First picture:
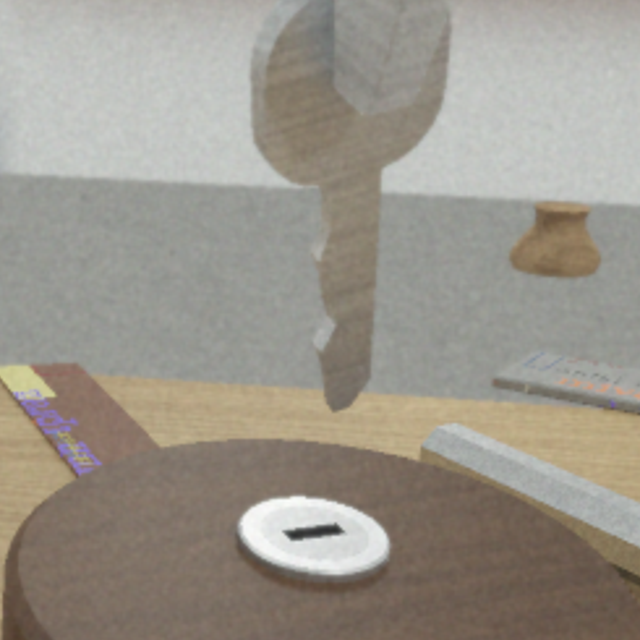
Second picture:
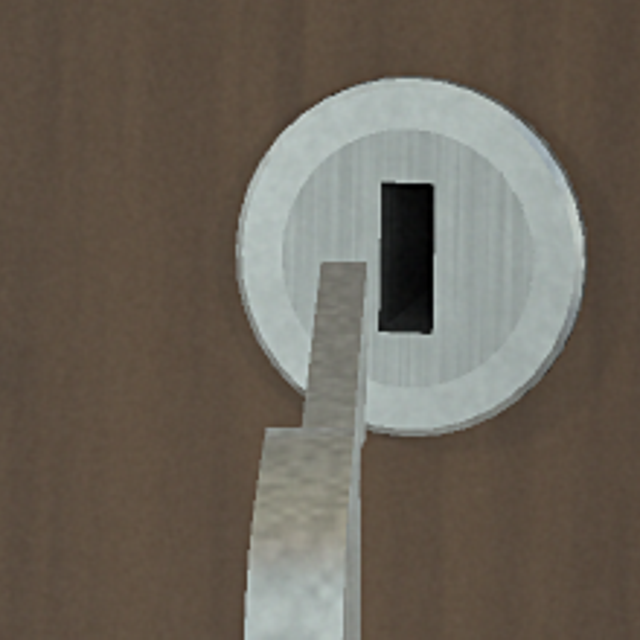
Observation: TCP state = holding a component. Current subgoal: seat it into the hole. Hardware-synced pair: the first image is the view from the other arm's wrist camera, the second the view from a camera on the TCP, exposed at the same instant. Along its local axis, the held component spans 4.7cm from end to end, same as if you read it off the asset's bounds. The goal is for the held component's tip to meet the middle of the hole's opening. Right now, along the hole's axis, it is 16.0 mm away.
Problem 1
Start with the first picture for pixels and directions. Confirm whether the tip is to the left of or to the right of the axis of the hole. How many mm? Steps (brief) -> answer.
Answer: Tip at (337, 405), hole at (314, 532)
Gap along the axis ≈ 16.0 mm
Pushed straight in, it lands at (315, 533)
Its miss has a component of 0.8 px to the right
Scale that way ≈ 8.79 px/mm
Offset = 0.8 / 8.79 = 0.1 mm
Final answer: 0.1 mm right
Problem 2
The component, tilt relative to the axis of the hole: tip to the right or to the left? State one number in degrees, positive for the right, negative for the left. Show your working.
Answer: Tip at (337, 405)
30 mm back along its center line: (347, 151)
If it were straight, that would be at (386, 122)
The difference has a component of 33.2 px to the left
At about 10.48 px/mm, that's 33.2 / 10.48 = 3.2 mm
Its back end leans asin(3.2 / 30) = 6° that way, so its tip points to the right
Final answer: 6
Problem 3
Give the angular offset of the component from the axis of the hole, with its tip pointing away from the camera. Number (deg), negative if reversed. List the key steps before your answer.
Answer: If it were straight, the component would be seen about 67° from end-on
It's seen about 52° from end-on
Its back end leans 67 - 52 = 15° nearer to the camera, so its tip points further from the camera
Final answer: 15
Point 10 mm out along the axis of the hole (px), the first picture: (328, 453)
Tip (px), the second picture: (347, 307)
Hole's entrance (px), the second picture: (407, 257)
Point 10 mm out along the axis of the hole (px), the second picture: (368, 287)
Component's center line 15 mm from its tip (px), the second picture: (333, 452)
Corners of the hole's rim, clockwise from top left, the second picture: (381, 181), (435, 183), (432, 334), (378, 331)
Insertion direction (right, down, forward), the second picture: [0.16, 0.06, 0.98]
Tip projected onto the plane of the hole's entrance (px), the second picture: (411, 258)
